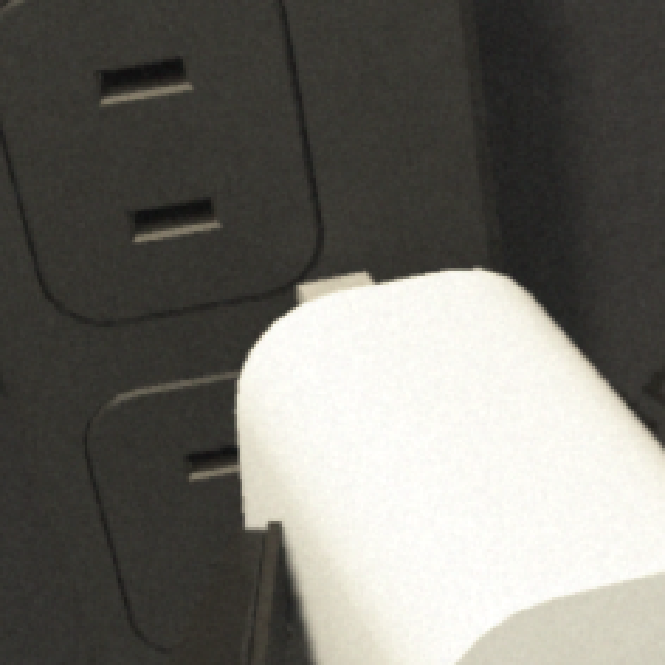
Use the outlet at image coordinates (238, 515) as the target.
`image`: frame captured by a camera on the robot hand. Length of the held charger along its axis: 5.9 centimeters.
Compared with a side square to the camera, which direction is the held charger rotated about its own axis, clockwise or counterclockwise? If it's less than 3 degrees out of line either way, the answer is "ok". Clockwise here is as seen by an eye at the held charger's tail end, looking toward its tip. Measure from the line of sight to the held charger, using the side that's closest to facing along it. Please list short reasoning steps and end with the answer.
Across its tip, its midline runs from [300, 354] to [367, 341]
Square to the camera, that would run from [304, 367] to [362, 327]
So it's rolled about 27° clockwise
Final answer: clockwise
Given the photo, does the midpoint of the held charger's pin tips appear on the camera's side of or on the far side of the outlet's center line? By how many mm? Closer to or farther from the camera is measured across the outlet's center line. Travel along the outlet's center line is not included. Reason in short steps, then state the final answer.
Tip at [333, 347], outlet at [238, 515]
Gap along the axis ≈ 1.7 mm
Pushed straight in, it lands at [331, 338]
Its miss has a component of 156.8 px towards the camera
Scale that way ≈ 9.26 px/mm
Offset = 156.8 / 9.26 = 16.9 mm
Final answer: 16.9 mm to the camera's side
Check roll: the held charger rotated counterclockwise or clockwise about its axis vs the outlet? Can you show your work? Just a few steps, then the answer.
Across its tip, its midline runs from [300, 354] to [367, 341]
Matched to the outlet, that would run from [300, 357] to [366, 337]
So it's rolled about 6° clockwise
Final answer: clockwise
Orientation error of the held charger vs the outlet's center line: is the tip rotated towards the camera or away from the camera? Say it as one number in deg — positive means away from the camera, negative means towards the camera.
-1
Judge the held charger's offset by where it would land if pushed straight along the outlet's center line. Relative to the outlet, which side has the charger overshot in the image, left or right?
Right
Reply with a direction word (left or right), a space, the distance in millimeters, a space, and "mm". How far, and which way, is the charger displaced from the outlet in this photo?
right 11.5 mm
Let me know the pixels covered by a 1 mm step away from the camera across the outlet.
8.8
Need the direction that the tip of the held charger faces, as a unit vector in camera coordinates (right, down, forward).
[-0.37, -0.56, 0.74]
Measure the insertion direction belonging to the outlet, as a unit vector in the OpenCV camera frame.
[-0.17, -0.60, 0.78]
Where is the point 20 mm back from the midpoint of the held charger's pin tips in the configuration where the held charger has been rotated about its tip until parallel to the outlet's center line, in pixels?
[363, 468]
